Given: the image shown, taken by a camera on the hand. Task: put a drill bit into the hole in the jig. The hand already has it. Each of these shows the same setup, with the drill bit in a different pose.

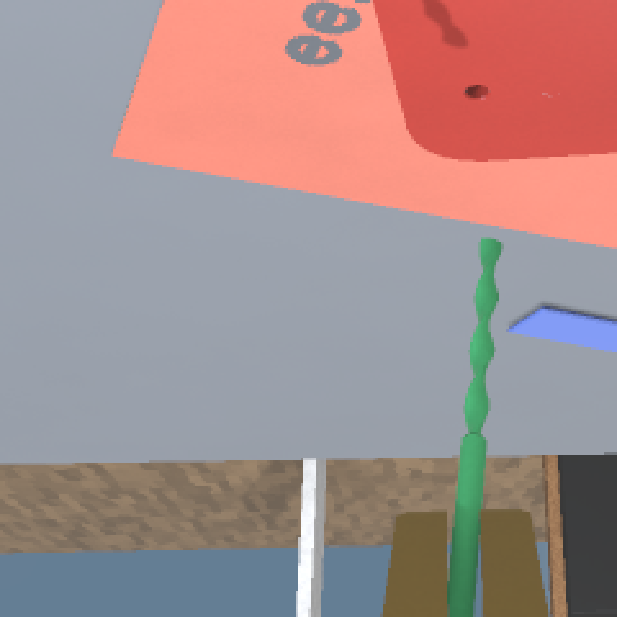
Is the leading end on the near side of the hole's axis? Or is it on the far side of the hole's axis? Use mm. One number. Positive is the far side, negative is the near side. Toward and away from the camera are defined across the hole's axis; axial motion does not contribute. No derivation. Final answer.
+1.1
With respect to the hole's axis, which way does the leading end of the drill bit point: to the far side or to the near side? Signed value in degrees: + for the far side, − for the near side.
+9
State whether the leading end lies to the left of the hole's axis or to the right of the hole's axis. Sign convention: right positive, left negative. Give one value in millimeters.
+1.3
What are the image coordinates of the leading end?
(491, 241)
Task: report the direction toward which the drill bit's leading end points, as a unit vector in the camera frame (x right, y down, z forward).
[0.07, -0.79, 0.60]
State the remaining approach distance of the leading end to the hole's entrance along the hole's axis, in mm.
23.5 mm

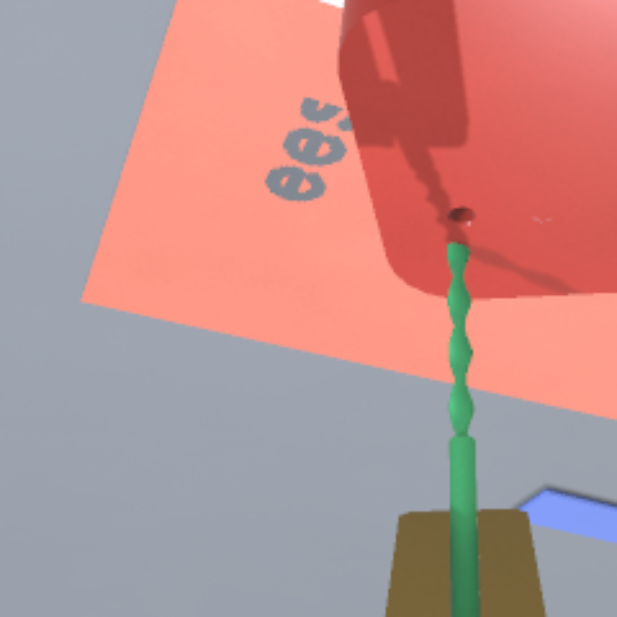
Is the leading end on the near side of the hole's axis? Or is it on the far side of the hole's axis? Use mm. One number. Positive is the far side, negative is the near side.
+6.2
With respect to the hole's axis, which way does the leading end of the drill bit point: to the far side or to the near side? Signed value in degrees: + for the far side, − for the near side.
+1
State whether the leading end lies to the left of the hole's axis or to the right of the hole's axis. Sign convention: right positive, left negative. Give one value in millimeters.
-0.5
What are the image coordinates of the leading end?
(458, 247)
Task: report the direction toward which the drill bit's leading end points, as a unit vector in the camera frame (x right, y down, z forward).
[-0.03, -0.77, 0.63]
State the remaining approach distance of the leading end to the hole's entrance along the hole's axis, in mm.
0.5 mm

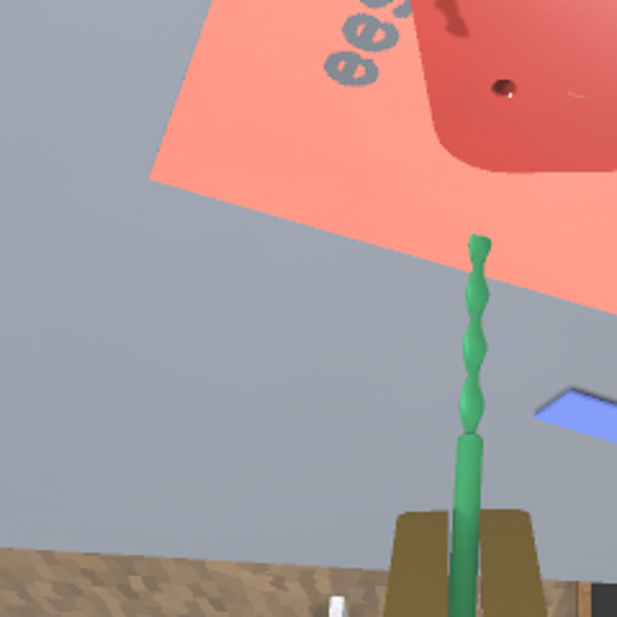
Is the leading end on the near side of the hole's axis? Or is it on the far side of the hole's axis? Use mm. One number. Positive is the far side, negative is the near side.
+3.0
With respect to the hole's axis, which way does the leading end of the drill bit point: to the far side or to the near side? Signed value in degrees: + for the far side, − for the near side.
-1
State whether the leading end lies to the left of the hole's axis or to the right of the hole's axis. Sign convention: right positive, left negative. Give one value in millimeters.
-2.2
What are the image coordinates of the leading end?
(480, 238)
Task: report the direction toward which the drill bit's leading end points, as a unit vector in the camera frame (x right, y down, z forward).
[0.04, -0.81, 0.59]
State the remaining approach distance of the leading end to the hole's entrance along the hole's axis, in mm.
25.0 mm

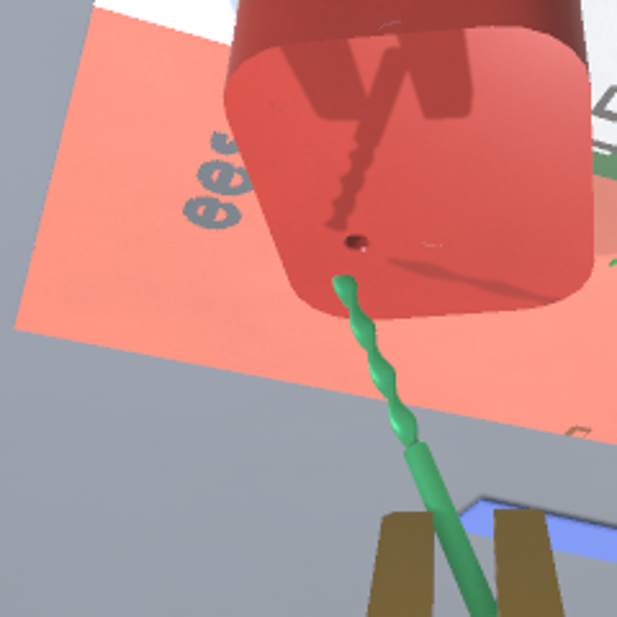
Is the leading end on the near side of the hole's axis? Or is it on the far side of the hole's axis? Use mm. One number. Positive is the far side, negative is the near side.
-0.1
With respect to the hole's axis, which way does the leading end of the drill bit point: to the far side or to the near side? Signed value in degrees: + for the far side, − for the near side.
+8
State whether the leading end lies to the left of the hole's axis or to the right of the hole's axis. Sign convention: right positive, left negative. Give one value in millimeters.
-1.7
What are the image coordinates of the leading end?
(342, 278)
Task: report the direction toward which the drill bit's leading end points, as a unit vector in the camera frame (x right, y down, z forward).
[-0.38, -0.66, 0.64]
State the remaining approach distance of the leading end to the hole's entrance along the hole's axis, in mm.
6.3 mm

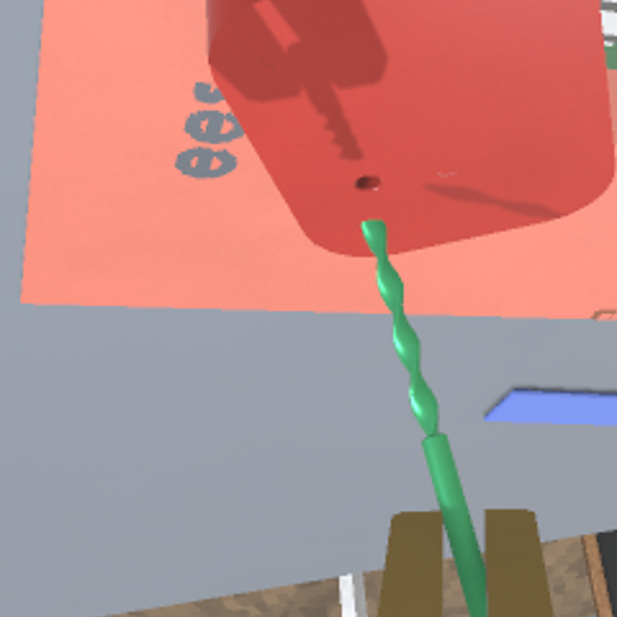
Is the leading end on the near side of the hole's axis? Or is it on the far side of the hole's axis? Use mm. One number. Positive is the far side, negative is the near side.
-2.7
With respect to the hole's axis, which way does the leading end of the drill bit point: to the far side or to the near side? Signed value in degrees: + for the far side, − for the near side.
-7
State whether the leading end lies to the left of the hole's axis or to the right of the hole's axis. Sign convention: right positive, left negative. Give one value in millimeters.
-0.1
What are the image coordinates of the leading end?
(372, 222)
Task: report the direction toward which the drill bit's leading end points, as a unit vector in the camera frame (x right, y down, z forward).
[-0.29, -0.87, 0.40]
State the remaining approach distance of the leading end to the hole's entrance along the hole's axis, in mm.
7.7 mm
